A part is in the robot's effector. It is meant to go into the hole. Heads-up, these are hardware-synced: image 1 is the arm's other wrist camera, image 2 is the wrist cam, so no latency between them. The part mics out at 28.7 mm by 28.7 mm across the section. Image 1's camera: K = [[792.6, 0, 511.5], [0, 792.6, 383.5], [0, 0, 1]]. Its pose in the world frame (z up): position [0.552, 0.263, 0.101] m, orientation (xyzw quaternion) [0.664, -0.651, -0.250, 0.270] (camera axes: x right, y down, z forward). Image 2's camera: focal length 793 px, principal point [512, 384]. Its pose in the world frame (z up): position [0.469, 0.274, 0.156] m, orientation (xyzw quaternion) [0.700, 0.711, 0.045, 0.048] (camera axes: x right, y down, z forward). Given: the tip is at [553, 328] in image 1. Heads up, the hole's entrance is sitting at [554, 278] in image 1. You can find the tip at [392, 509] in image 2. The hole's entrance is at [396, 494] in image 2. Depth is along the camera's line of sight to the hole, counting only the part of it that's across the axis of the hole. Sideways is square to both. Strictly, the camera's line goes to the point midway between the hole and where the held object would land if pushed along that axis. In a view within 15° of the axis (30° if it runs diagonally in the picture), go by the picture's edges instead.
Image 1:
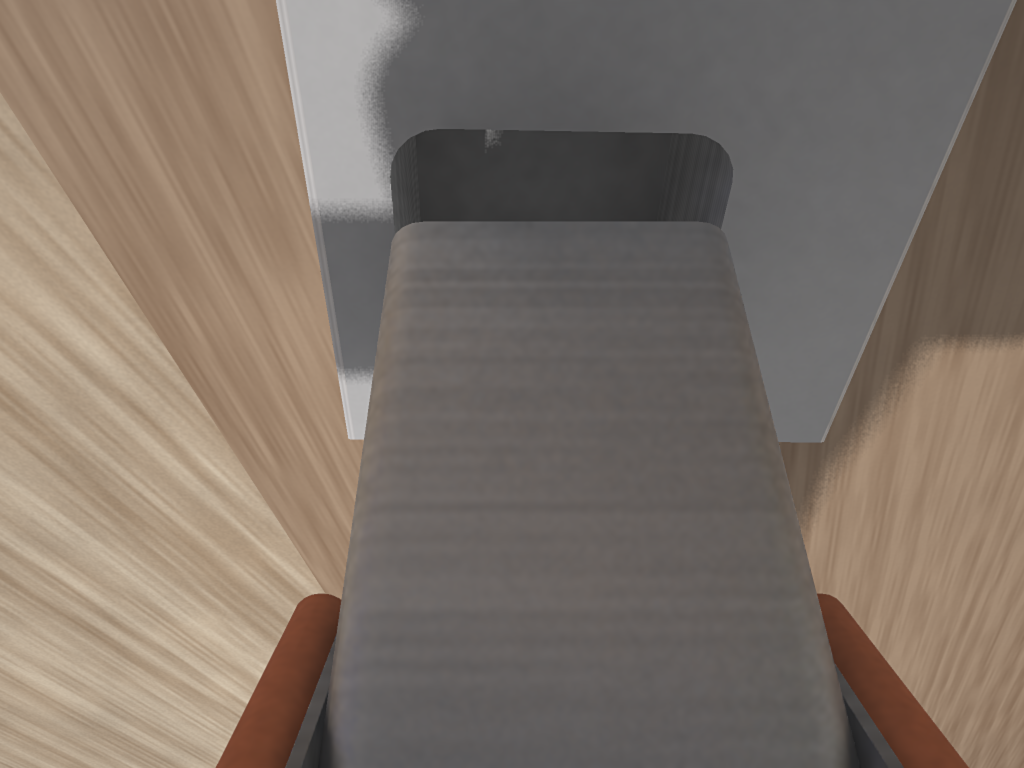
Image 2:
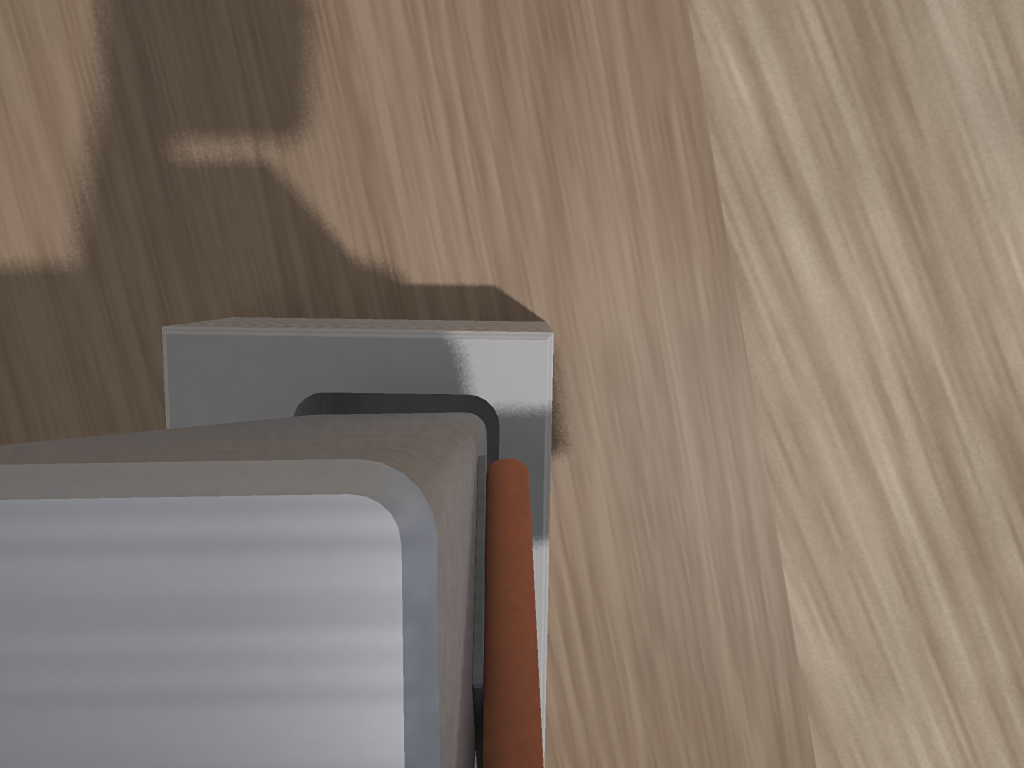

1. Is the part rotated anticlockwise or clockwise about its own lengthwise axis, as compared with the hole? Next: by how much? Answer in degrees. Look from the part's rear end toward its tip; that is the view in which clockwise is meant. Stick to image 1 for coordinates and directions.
Anticlockwise, 2°
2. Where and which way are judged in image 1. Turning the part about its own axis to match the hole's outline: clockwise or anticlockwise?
Clockwise
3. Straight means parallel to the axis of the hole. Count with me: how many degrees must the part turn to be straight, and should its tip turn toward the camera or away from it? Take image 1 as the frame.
8 degrees, away from the camera.
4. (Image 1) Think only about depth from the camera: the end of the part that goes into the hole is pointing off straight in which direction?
Toward the camera
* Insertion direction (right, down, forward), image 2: [0.01, -0.13, 0.99]
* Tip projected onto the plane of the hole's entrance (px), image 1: [549, 278]
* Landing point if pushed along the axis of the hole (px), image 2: [400, 494]
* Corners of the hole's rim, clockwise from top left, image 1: [385, 127], [744, 134], [681, 391], [408, 389]
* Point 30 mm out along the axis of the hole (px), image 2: [359, 560]
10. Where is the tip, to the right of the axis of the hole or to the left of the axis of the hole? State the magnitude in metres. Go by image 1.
Left, 0.0006 m
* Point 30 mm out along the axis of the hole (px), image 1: [576, 505]
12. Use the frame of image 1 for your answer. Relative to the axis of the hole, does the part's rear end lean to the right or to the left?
Left
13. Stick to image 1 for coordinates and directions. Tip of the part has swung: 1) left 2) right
2
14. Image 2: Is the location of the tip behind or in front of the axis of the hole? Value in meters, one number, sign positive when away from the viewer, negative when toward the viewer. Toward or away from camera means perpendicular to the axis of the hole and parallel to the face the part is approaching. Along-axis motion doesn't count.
-0.0003
